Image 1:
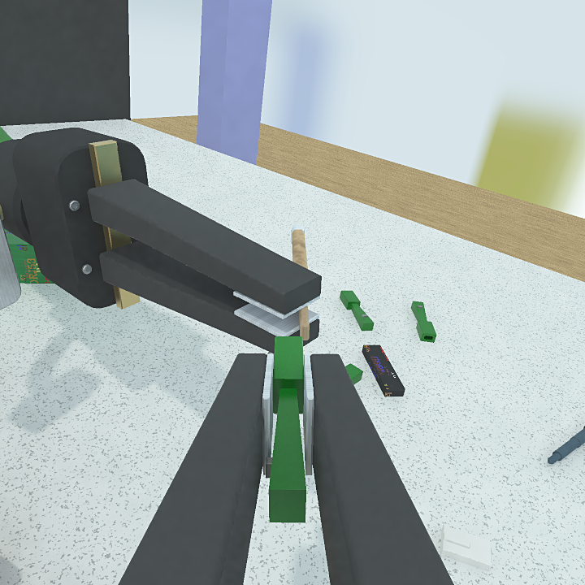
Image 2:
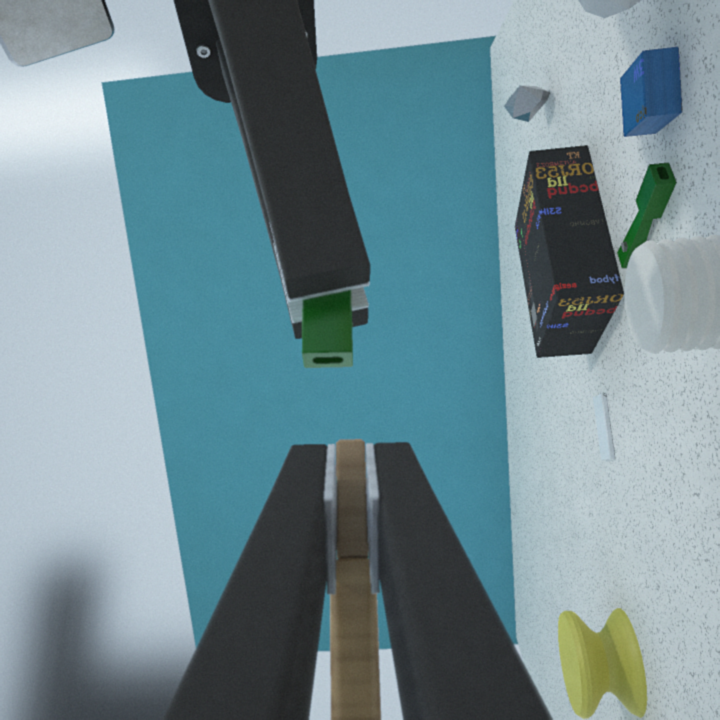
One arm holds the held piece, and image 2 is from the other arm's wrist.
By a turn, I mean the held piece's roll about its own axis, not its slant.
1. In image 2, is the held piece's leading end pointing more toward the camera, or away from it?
toward
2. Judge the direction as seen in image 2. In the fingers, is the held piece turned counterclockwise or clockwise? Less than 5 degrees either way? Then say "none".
none
